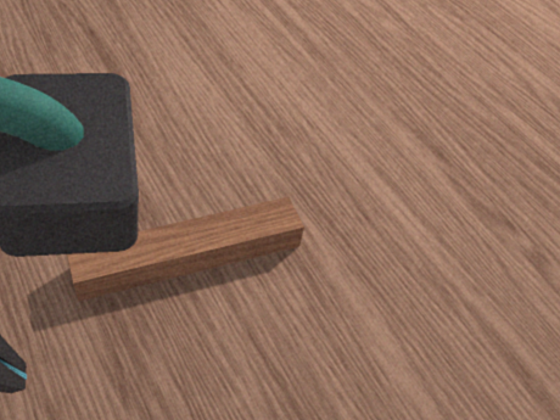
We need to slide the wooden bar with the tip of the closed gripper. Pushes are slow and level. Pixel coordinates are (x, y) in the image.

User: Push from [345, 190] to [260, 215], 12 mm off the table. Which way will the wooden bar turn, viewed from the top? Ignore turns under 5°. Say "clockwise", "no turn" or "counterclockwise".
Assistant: no turn
